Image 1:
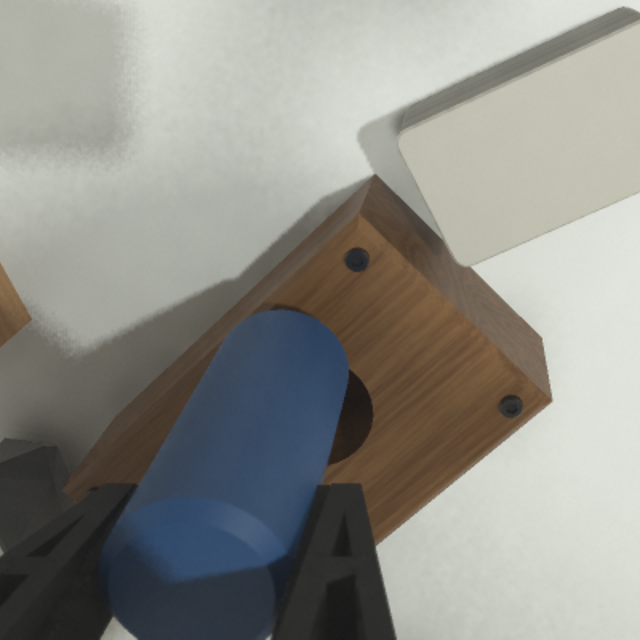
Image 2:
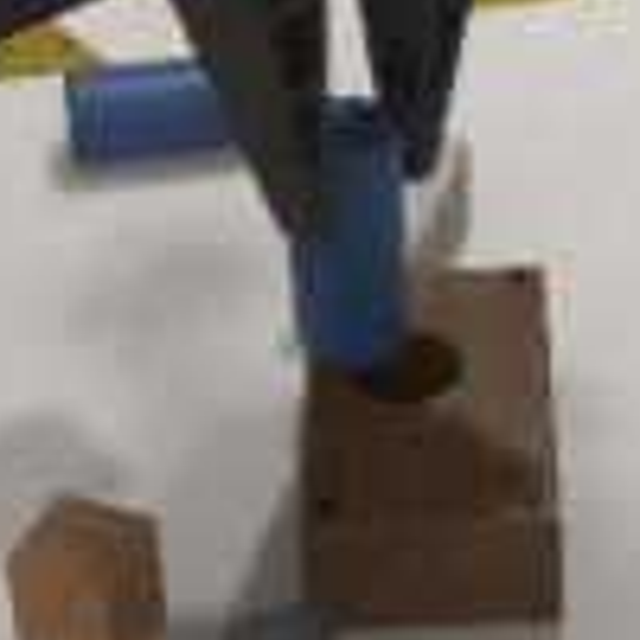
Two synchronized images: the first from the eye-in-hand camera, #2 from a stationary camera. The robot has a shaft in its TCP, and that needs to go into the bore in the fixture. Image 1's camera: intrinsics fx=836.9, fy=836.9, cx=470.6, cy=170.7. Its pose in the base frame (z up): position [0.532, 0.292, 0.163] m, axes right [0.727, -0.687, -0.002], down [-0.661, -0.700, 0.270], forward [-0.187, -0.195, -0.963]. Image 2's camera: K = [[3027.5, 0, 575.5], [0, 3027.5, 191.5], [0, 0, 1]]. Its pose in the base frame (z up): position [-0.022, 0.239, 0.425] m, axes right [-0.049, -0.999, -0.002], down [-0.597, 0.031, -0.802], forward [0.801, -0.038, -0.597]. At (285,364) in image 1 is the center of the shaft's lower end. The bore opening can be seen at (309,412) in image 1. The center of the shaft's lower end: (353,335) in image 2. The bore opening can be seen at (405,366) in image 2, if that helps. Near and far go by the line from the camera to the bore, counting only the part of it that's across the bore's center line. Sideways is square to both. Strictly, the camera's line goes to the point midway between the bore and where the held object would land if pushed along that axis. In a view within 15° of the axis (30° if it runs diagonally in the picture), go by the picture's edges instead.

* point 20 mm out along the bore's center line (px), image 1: (286,480)
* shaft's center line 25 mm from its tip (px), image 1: (251,448)
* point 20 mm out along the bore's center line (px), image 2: (401,289)
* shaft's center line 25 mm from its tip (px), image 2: (348,238)
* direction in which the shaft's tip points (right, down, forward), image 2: [-0.01, 0.81, 0.59]
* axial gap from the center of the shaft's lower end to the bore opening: 3.7 mm
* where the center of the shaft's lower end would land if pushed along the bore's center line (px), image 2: (353,349)
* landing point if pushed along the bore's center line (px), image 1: (290,354)

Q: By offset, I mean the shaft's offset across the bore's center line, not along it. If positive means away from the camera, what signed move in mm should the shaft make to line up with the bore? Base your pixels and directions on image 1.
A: +9.7 mm

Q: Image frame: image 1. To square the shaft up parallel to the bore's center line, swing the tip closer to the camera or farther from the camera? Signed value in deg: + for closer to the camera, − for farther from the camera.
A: 0

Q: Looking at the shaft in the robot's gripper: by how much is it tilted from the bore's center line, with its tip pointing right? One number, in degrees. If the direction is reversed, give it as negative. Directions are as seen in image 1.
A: -1

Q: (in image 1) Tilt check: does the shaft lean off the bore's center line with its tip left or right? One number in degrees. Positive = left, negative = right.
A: 1

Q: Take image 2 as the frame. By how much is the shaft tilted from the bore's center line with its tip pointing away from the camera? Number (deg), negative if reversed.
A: -1
